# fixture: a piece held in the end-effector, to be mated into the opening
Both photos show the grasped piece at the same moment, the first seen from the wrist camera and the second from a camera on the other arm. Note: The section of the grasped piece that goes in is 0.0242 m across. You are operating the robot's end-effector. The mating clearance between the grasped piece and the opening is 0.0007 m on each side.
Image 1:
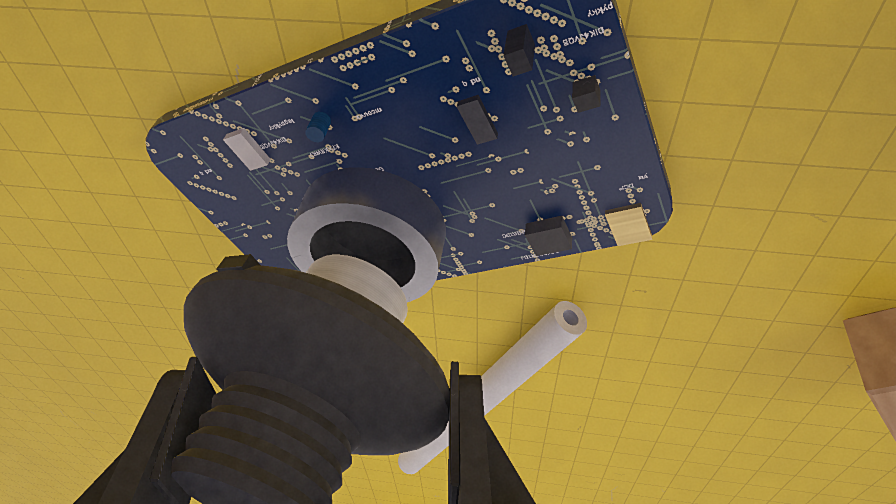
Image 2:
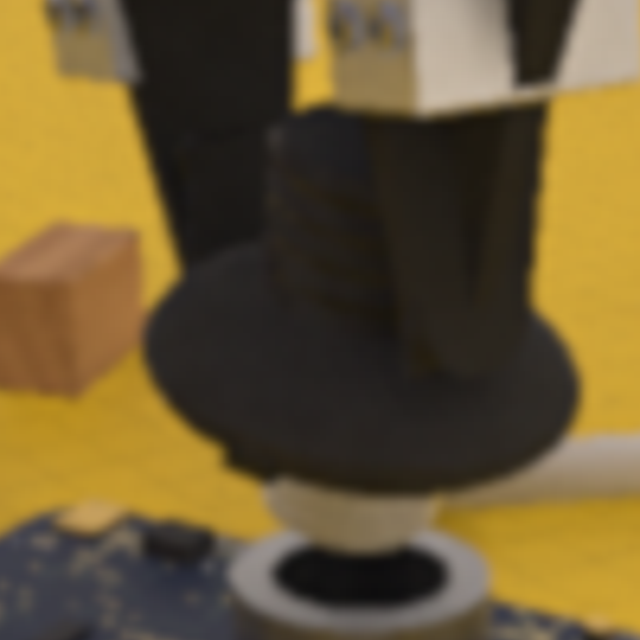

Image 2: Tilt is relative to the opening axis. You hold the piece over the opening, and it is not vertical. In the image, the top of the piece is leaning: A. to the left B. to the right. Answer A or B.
B
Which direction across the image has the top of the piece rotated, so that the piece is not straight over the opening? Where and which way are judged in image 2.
Right
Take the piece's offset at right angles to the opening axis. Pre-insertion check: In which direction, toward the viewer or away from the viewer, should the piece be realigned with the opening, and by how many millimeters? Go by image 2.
Toward the viewer, 0.9 mm
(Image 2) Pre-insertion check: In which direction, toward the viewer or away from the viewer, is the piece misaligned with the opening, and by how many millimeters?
Away from the viewer, 0.9 mm
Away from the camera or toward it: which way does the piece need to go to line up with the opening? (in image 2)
toward
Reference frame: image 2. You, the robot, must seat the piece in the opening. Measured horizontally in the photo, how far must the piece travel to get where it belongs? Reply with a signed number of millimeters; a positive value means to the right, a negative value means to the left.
+1.8 mm
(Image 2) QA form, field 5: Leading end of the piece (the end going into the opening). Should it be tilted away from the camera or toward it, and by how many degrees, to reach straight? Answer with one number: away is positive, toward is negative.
-8°
